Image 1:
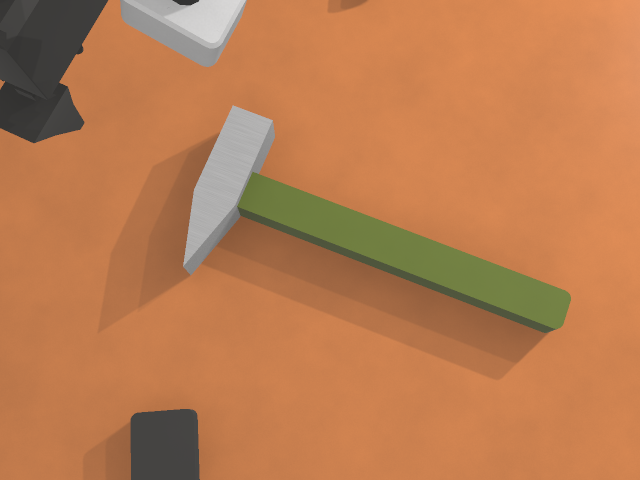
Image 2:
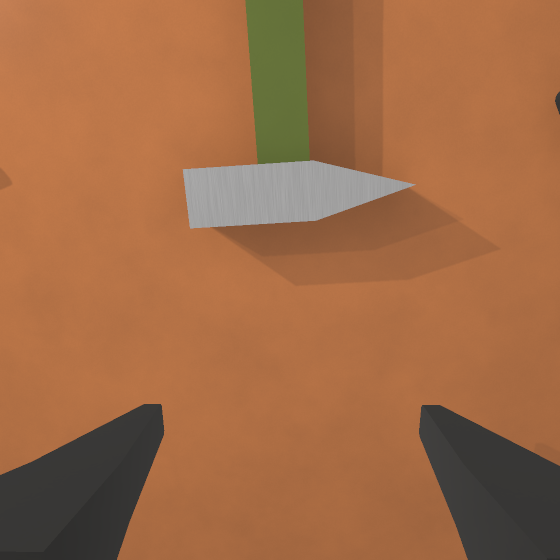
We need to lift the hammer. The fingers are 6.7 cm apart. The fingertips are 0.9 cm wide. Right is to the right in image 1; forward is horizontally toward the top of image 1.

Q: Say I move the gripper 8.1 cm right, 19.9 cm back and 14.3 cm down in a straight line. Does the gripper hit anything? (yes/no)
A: no
